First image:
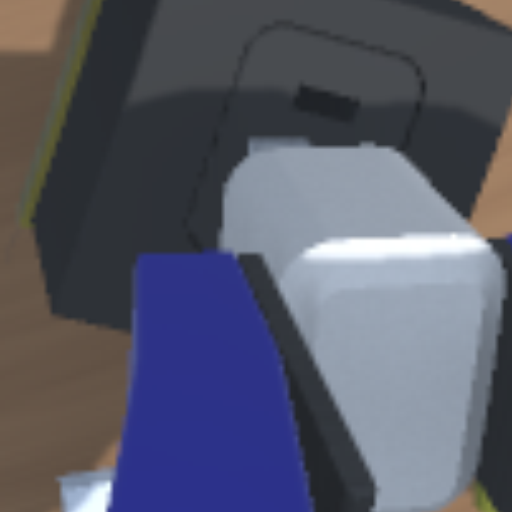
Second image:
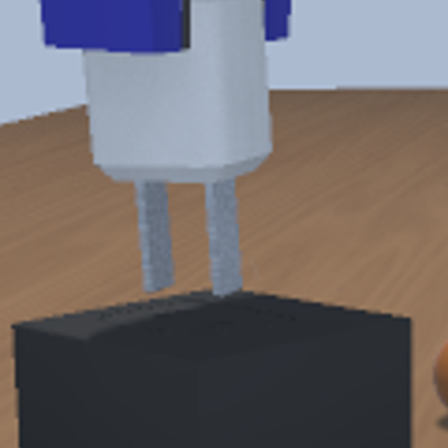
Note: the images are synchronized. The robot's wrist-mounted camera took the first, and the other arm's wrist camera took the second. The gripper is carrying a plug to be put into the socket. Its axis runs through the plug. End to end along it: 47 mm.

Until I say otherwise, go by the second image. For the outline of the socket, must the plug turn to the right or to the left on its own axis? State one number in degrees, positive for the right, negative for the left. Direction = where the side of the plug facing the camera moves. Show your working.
Across its tip, its midline runs from (156, 289) to (232, 293)
Matched to the socket, that would run from (164, 286) to (223, 296)
So it's rolled about 16° to the right
Answer: -16
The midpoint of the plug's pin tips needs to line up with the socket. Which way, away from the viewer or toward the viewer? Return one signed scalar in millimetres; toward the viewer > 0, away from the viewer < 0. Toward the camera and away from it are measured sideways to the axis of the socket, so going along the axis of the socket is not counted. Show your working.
The second image: tip at (193, 291), socket at (196, 318)
The first image: tip at (272, 200), socket at (307, 156)
Let g be the gap along the axis, d the offset away from the second image's camera, and s the offset to the right in the second image
s ≈ -0.4 mm
In the second image it looks 4.2 mm out along the axis: 0.98 g + 0.18 d = 4.2
In the first image it looks -6.0 mm across the axis (right is positive): 0.99 d - 0.16 s = -6.0
Solving: g = 5.4 mm, d = -6.1 mm
Answer: -6.1
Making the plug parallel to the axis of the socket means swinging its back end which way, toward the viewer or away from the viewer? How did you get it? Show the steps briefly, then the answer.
If it were straight, the plug would be seen about 80° from end-on
It's seen about 78° from end-on
Its back end leans 80 - 78 = 2° toward the viewer, so its tip points away from the viewer
Answer: away
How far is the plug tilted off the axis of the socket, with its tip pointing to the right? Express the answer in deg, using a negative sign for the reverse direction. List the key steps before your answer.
Tip at (193, 291)
30 mm back along its center line: (177, 97)
If it were straight, that would be at (186, 96)
The difference has a component of 9.1 px to the left
At about 6.6 px/mm, that's 9.1 / 6.6 = 1.4 mm
Its back end leans asin(1.4 / 30) = 3° that way, so its tip points to the right
Answer: +3
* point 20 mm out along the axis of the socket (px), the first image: (362, 219)
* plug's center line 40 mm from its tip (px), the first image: (367, 362)
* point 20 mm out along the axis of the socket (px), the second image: (192, 193)
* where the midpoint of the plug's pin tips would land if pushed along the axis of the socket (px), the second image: (194, 325)
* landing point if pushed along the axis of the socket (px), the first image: (260, 184)
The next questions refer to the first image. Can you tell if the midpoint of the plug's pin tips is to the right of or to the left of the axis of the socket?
left
